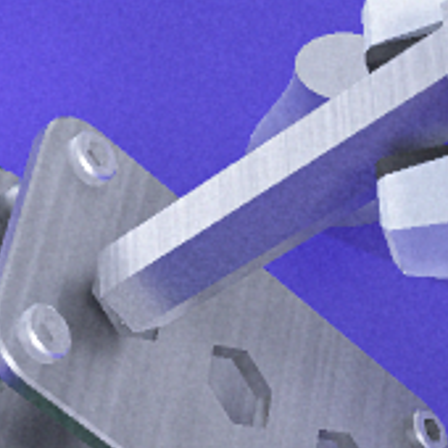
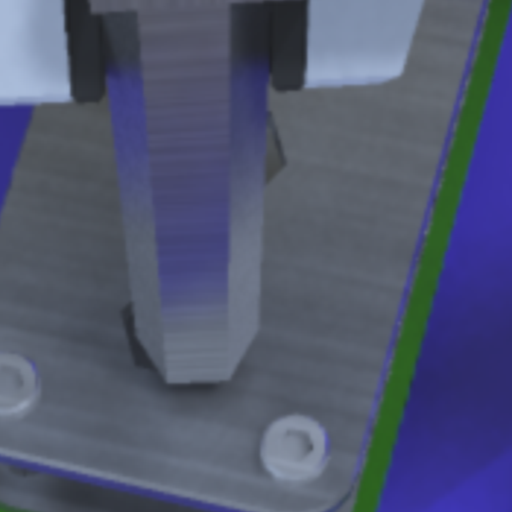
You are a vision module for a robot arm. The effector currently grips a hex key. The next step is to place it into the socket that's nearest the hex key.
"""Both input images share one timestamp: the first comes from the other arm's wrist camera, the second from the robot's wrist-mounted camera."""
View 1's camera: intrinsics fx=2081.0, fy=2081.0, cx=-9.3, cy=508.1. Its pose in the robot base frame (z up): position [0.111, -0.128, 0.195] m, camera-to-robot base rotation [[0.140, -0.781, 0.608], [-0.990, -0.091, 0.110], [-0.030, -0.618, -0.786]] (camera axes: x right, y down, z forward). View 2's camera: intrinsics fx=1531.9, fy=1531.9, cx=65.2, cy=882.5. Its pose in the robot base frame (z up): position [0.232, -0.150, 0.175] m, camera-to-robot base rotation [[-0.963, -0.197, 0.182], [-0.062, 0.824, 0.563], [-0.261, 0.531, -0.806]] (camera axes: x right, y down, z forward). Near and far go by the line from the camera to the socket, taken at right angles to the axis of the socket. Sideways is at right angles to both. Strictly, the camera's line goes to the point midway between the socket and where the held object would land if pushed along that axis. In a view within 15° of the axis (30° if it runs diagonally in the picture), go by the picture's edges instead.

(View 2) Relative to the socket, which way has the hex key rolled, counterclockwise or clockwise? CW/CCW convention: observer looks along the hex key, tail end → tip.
Counterclockwise
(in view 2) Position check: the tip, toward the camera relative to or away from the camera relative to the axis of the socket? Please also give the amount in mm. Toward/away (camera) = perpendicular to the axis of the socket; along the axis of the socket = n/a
Toward, 3 mm
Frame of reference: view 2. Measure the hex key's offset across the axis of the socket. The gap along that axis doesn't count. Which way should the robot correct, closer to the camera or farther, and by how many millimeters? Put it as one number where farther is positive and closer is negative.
+3 mm
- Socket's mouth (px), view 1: [128, 298]
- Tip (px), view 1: [127, 291]
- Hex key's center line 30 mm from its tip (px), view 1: [358, 146]
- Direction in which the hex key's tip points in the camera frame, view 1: [-0.63, 0.36, 0.69]
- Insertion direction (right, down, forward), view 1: [-0.63, 0.36, 0.69]
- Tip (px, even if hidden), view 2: [197, 336]
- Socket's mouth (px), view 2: [178, 324]
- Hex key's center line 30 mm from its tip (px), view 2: [188, 97]
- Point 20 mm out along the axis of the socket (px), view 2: [170, 181]
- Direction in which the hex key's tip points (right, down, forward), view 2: [0.10, 0.15, 0.98]
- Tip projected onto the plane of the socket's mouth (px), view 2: [197, 351]
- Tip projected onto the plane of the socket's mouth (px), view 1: [110, 302]
